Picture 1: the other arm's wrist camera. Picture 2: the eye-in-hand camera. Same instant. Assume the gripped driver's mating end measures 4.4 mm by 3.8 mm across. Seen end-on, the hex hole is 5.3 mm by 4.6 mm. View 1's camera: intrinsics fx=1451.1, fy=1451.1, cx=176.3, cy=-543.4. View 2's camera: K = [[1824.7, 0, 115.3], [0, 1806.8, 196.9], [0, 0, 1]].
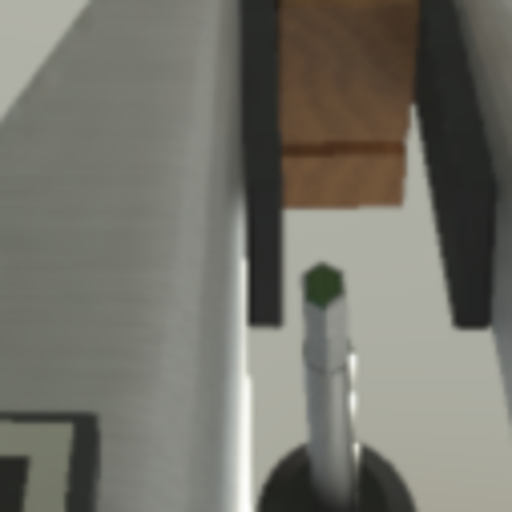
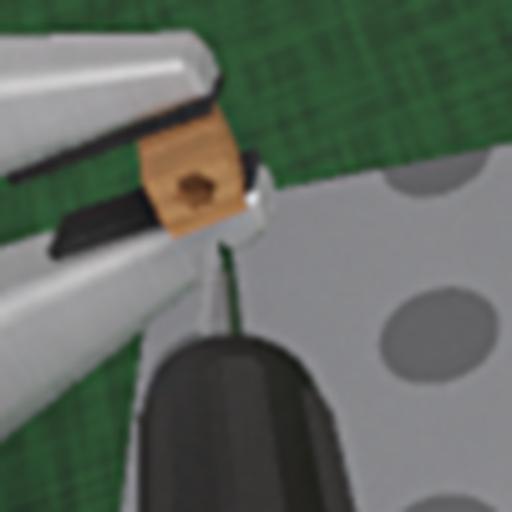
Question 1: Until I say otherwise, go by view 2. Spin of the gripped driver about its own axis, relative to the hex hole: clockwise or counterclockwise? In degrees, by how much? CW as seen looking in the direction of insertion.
0 deg
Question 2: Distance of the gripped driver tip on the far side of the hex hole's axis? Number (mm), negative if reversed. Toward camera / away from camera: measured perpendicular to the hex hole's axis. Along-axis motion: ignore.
-0.1
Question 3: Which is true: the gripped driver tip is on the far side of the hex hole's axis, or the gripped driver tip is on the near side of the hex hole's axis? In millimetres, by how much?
Near side, 0.1 mm
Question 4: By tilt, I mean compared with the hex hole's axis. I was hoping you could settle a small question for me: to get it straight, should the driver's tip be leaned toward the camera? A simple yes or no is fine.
Yes
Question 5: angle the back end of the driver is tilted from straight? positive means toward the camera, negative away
+3°
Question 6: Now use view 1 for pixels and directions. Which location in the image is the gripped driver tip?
(323, 283)
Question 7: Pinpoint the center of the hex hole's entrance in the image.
(333, 147)
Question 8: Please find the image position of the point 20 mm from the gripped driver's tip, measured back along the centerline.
(330, 409)
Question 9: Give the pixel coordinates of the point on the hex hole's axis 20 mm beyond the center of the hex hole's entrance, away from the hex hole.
(327, 296)
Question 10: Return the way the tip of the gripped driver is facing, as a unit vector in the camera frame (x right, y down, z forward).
[-0.08, -0.86, -0.50]
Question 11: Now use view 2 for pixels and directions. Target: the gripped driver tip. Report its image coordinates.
(214, 255)
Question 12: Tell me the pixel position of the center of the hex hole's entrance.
(195, 192)
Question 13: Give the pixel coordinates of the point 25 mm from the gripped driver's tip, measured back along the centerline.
(224, 343)
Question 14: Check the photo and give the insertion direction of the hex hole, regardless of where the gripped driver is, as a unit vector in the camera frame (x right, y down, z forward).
[-0.01, -0.37, 0.93]
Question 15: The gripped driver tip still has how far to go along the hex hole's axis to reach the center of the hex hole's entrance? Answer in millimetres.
20.1 mm
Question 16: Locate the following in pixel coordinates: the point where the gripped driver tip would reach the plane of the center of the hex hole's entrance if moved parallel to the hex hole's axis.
(204, 190)
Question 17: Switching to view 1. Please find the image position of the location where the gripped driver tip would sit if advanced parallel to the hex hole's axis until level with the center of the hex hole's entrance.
(329, 133)
